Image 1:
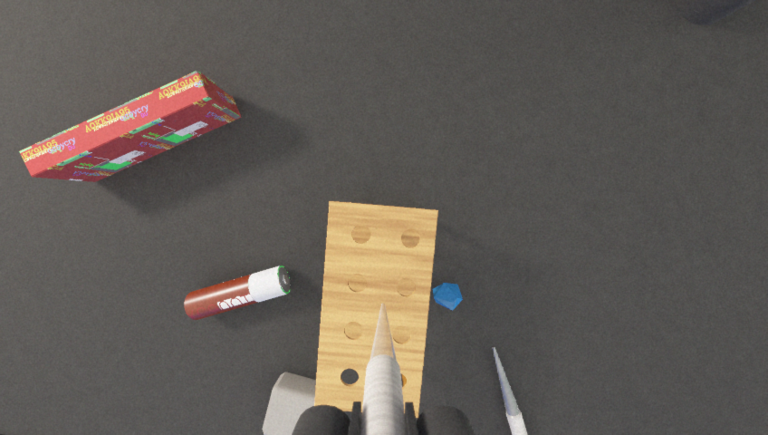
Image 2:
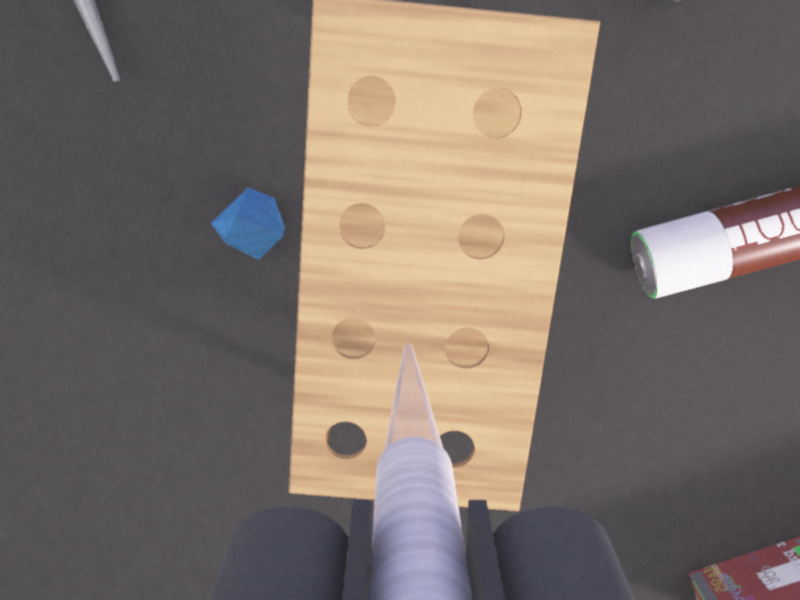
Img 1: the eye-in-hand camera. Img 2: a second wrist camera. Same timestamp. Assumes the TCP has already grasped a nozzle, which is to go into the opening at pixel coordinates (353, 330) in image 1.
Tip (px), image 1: (383, 304)
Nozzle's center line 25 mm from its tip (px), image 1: (383, 328)
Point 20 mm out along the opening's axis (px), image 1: (349, 348)
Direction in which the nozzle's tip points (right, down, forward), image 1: [0.02, -0.09, 1.00]
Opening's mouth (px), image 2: (481, 236)
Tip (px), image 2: (408, 346)
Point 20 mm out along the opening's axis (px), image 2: (492, 257)
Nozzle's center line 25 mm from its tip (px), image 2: (410, 392)
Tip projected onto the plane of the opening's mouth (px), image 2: (407, 322)
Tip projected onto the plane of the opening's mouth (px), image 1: (383, 294)
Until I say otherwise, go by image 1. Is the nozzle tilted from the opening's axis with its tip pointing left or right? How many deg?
0°
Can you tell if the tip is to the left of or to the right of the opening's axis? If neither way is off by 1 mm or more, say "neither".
Right
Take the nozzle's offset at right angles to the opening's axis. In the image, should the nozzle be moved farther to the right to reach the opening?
No
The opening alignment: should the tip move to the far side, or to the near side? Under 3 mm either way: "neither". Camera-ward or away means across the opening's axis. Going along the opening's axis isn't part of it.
Far side
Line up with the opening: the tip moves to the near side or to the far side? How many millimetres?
23.1 mm to the far side
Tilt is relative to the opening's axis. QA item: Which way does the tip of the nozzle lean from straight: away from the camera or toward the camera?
The tip leans 2° toward the camera.
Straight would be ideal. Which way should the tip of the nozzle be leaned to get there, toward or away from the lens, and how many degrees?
Away from the lens, 2°
